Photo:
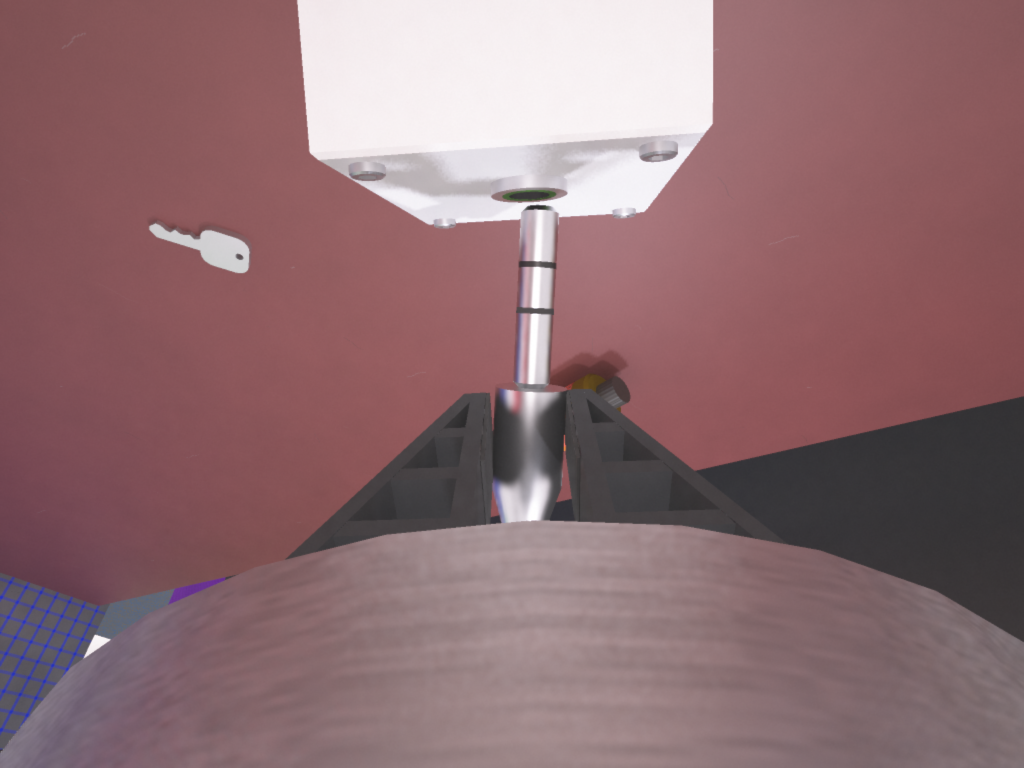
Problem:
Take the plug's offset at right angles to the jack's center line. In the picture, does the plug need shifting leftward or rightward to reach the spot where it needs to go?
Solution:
It needs shifting leftward.
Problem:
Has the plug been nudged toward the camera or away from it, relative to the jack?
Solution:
Away from it
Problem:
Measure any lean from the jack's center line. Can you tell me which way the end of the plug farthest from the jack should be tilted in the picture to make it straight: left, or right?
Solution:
Right
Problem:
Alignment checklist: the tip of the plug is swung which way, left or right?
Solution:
right
